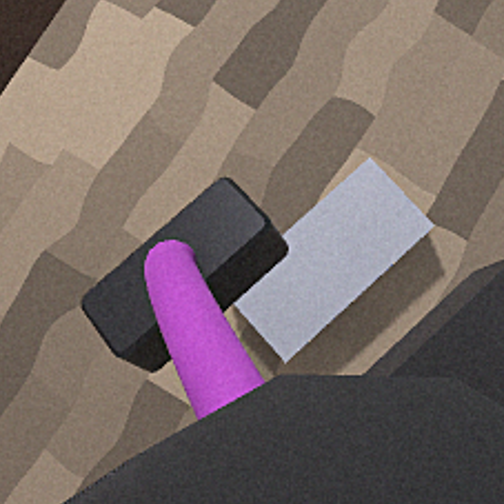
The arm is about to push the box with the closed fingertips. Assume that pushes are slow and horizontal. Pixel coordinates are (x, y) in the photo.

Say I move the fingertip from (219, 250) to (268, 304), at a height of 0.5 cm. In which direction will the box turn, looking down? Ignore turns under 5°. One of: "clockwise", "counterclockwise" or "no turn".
counterclockwise
